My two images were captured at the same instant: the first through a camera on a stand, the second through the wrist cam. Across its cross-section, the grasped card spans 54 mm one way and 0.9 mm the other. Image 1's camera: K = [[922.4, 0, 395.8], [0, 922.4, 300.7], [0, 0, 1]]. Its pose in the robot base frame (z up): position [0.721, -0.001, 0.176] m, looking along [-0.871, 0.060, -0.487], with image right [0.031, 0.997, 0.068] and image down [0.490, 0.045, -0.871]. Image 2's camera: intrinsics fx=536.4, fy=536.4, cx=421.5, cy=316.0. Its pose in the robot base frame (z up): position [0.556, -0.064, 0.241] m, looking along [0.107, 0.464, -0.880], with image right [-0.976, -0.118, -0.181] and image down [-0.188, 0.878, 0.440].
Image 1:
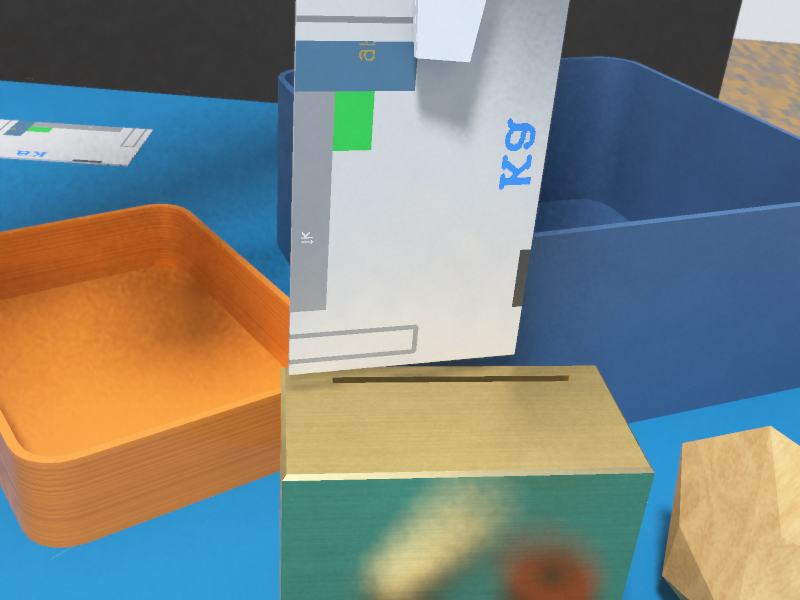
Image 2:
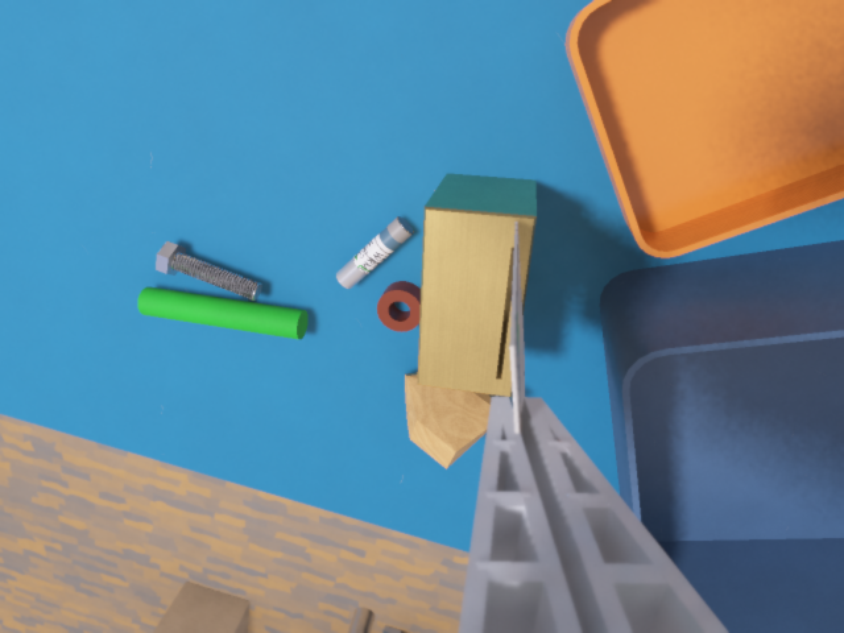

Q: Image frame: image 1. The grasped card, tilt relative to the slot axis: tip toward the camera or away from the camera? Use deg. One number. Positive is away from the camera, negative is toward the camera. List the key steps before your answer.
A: If it were straight, the grasped card would be seen about 57° from end-on
It's seen about 58° from end-on
Its back end leans 58 - 57 = 1° away from the camera, so its tip points toward the camera
So: -1
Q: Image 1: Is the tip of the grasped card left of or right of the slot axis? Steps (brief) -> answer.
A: Tip at (405, 363), slot at (453, 379)
Gap along the axis ≈ 1.7 mm
Pushed straight in, it lands at (404, 369)
Its miss has a component of 49.9 px left
Scale that way ≈ 4.36 px/mm
Offset = 49.9 / 4.36 = 11.4 mm
So: left
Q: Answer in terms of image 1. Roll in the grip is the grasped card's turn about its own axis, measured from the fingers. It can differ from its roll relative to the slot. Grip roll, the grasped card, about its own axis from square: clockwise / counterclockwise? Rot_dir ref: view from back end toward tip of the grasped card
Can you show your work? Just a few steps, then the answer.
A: Across its tip, its midline runs from (294, 373) to (508, 354)
Square in the fingers, that would run from (293, 364) to (513, 363)
So it's rolled about 9° counterclockwise
So: counterclockwise
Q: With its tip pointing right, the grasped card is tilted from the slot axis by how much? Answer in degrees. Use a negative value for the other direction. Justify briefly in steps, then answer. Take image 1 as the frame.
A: Tip at (405, 363)
50 mm back along its center line: (423, 156)
If it were straight, that would be at (423, 158)
The difference has a component of 0.5 px right
At about 4.9 px/mm, that's 0.5 / 4.9 = 0.1 mm
Its back end leans asin(0.1 / 50) = 0° that way
So: 0
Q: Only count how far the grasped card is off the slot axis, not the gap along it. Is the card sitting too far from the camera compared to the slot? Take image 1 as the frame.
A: Yes
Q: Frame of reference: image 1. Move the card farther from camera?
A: No
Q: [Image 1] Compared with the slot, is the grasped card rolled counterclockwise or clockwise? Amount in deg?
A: counterclockwise, 9°
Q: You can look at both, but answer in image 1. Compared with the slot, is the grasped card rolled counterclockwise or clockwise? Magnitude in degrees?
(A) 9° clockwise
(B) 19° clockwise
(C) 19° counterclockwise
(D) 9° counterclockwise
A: D
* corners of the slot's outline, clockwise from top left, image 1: (333, 377), (568, 375), (571, 381), (333, 383)
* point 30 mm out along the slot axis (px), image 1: (467, 262)
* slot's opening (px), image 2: (506, 317)
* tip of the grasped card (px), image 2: (520, 293)
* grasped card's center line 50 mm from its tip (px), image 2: (519, 366)
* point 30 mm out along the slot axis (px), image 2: (502, 357)
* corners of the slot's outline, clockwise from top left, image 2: (511, 247), (517, 247), (501, 379), (495, 378)
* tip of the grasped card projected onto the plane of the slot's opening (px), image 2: (520, 291)
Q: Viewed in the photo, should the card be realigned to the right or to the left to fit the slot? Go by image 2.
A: Left
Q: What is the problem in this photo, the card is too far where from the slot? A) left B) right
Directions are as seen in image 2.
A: B
